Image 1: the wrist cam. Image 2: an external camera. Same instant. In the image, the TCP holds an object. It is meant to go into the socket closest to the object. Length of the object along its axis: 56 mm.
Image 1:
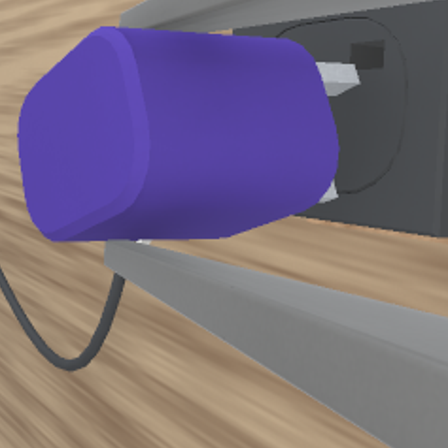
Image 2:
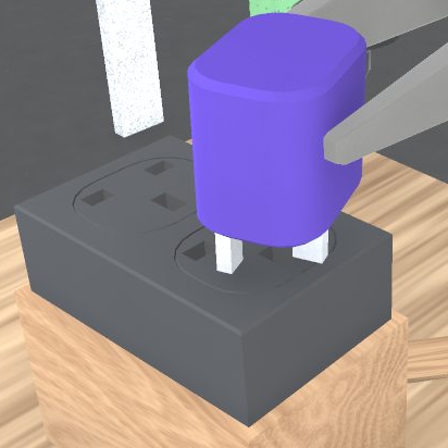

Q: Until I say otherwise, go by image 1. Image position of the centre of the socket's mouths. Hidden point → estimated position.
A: [318, 105]

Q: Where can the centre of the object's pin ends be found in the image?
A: [317, 145]

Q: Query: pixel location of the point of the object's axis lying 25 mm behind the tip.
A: [212, 142]

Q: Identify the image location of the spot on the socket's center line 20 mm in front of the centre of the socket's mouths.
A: [237, 97]

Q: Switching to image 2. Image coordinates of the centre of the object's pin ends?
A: [283, 250]

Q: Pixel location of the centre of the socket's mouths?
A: [257, 245]

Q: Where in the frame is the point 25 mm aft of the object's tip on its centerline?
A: [281, 167]

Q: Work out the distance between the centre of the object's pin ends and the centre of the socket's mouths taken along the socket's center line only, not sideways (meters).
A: 0.0010

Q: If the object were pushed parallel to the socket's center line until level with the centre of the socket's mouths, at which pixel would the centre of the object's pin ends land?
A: [283, 254]

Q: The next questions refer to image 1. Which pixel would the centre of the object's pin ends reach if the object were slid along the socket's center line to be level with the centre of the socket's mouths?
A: [321, 145]

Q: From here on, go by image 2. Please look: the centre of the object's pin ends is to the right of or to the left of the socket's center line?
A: right

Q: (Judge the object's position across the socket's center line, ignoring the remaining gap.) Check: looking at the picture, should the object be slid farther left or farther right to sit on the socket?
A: Farther left

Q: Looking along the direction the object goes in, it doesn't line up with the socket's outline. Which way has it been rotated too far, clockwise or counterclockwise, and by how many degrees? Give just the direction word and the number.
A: counterclockwise 21

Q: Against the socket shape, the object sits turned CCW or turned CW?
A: CCW

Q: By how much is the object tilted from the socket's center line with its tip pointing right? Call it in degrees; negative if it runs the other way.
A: -2

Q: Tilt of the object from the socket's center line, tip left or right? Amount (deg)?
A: 2° left

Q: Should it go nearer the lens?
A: No

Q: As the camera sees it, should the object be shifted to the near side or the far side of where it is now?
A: the far side

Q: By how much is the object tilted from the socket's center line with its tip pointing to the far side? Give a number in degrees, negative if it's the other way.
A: 2

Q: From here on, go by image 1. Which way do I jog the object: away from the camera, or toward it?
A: away

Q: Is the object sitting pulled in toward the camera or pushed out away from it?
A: Pulled in toward the camera, 1.8 mm.

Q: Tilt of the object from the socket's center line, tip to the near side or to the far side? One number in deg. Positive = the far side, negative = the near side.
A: 0
